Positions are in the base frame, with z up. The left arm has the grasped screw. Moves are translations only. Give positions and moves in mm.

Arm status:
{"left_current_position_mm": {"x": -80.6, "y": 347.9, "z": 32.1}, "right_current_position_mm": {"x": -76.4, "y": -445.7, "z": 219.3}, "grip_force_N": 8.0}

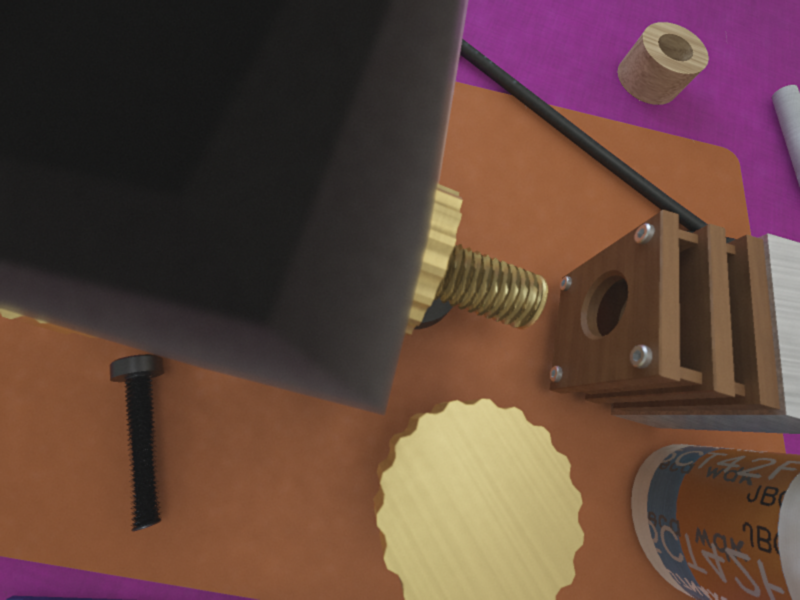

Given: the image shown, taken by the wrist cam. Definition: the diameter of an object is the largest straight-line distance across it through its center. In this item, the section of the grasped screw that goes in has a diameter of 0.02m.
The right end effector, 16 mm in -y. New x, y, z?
{"x": -76.4, "y": -461.7, "z": 219.3}

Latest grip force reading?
8.0 N
